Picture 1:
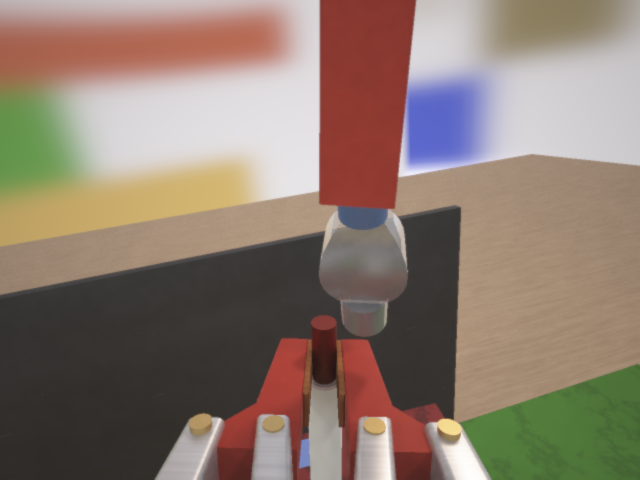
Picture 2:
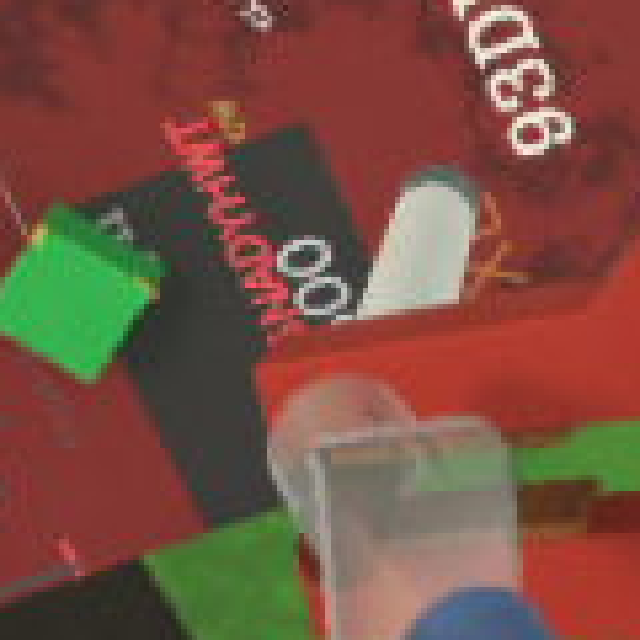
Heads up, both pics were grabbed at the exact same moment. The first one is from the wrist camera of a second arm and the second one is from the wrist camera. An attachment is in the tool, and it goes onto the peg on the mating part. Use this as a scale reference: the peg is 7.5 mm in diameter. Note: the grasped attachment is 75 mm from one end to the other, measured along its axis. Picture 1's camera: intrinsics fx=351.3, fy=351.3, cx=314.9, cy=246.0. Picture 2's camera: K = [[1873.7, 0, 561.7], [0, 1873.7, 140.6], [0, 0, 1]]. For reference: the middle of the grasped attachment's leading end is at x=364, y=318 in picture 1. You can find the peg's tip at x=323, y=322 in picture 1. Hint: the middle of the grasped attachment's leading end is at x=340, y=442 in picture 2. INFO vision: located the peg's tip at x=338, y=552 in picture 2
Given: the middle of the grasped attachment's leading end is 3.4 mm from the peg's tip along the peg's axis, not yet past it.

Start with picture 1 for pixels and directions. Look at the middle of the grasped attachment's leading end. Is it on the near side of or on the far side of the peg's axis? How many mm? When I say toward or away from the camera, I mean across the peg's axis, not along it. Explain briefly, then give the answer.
Picture 1: leading end at x=364, y=318, peg at x=323, y=322
Picture 2: leading end at x=340, y=442, peg at x=338, y=552
Let g be the gap along the axis, d the offset away from picture 1's camera, and s the offset to the right in picture 1
s ≈ 11.6 mm
In picture 1 it looks 1.0 mm out along the axis: 0.83 g + 0.56 d - 0.04 s = 1.0
In picture 2 it looks -2.4 mm across the axis (right is positive): -0.92 d - 0.4 s = -2.4
Solving: g = 3.4 mm, d = -2.4 mm
Answer: 2.4 mm to the near side
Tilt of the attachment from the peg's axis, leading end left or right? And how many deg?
3 degrees right
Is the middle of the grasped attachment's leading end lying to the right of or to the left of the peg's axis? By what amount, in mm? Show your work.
Leading end at x=364, y=318, peg at x=323, y=322
Gap along the axis ≈ 3.4 mm
Pushed straight on, it lands at x=363, y=328
Its miss has a component of 40.1 px right
Scale that way ≈ 3.45 px/mm
Offset = 40.1 / 3.45 = 11.6 mm
Answer: 11.6 mm right
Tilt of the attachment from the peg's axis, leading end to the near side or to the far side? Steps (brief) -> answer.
If it were straight, the attachment would be seen about 56° from end-on
It's seen about 36° from end-on
Its back end leans 56 - 36 = 20° to the near side, so its leading end points to the far side
Answer: far side
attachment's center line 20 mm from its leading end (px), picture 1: x=363, y=269
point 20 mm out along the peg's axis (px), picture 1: x=322, y=260
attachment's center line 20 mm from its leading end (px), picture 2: x=403, y=546
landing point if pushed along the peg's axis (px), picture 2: x=345, y=427
